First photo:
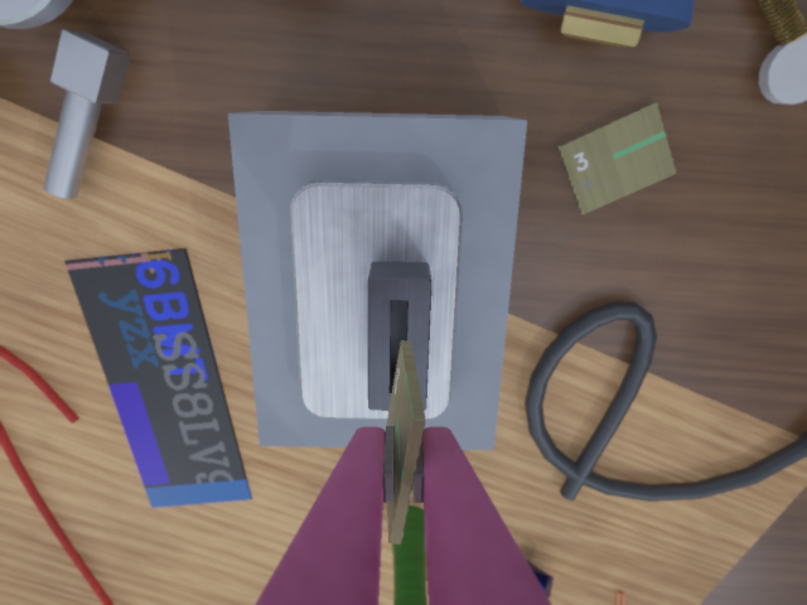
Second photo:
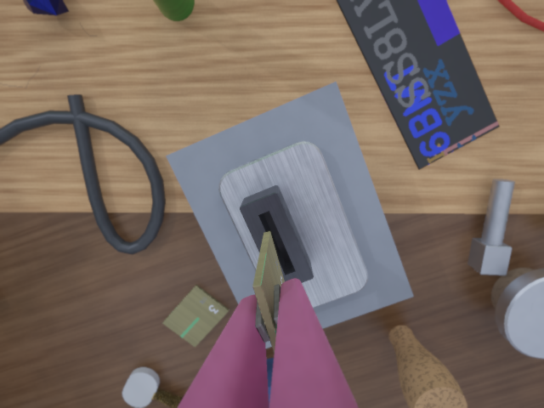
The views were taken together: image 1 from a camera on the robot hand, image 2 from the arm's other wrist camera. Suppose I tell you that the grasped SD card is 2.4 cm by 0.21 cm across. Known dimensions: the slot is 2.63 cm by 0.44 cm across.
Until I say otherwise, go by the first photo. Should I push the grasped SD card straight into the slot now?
Not yet. Swing the grasped SD card's back end 3.5° to the left and 3.1° further from the camera, pivoting on its leading end. Roll it 8.2° anticlockwise, as seen from its back end. Then guide it straight in.

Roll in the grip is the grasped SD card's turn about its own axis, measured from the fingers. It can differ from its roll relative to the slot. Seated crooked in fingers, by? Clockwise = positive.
+9.4°
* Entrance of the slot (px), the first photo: (398, 348)
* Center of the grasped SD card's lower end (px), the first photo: (396, 390)
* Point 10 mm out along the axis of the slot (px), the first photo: (398, 367)
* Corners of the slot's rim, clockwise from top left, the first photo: (390, 300), (408, 300), (405, 393), (389, 393)
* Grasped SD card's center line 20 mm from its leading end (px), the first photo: (402, 442)
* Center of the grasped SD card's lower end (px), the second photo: (276, 264)
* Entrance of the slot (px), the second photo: (277, 243)
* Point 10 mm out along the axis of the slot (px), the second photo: (277, 253)
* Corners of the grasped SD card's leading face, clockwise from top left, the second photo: (263, 232), (270, 231), (288, 295), (282, 296)
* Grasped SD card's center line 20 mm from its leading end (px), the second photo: (273, 300)
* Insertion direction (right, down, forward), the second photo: [0.03, -0.24, 0.97]
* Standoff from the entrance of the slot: 20 mm
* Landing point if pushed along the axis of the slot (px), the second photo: (277, 243)
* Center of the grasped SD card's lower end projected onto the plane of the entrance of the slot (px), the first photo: (397, 349)

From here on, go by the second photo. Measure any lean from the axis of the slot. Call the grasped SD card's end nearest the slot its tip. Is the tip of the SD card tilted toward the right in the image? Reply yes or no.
yes

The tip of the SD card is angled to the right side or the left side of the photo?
It is angled to the right side.
